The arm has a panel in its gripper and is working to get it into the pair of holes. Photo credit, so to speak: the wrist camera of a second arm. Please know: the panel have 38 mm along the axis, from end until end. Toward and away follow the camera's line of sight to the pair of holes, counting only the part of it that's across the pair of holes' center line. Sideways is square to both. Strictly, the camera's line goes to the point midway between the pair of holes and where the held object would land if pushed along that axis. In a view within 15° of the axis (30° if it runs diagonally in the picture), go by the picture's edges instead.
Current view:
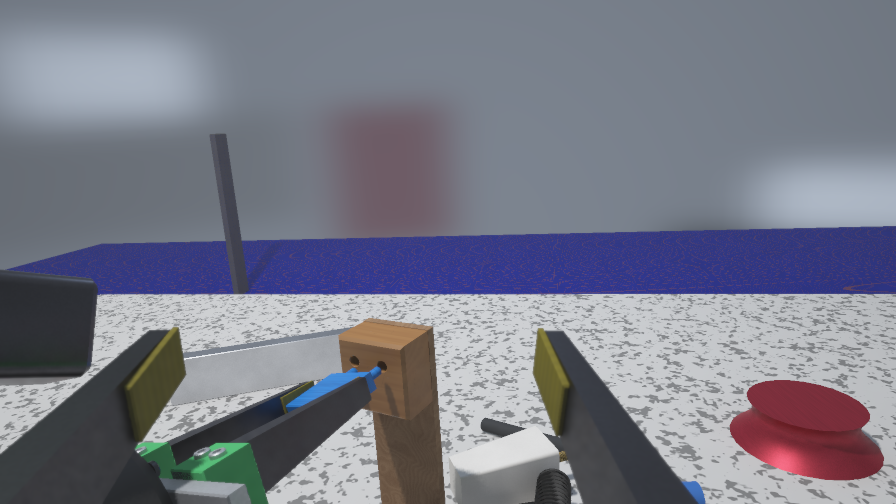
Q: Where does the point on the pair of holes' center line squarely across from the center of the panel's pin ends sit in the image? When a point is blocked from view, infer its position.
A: (366, 365)
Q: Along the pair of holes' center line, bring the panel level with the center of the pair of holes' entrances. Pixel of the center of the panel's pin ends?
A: (368, 369)
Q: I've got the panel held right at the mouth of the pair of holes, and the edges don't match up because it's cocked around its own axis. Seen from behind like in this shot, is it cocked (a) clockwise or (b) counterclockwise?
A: b
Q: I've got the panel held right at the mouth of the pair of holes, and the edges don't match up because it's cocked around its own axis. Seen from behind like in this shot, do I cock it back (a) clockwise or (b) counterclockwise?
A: a
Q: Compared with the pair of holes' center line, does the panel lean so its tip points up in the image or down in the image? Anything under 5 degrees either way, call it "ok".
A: ok
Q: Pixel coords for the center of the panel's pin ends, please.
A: (367, 370)
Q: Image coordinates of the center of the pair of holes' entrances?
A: (368, 364)
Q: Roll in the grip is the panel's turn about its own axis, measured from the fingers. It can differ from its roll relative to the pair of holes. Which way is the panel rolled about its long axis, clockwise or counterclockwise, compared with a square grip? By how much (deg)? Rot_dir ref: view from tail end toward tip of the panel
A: 0 degrees
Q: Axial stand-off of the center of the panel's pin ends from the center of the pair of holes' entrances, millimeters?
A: 1 mm
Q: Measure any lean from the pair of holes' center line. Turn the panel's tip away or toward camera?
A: away
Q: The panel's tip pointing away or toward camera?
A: toward
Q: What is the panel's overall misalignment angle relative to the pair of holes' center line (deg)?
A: 8 degrees
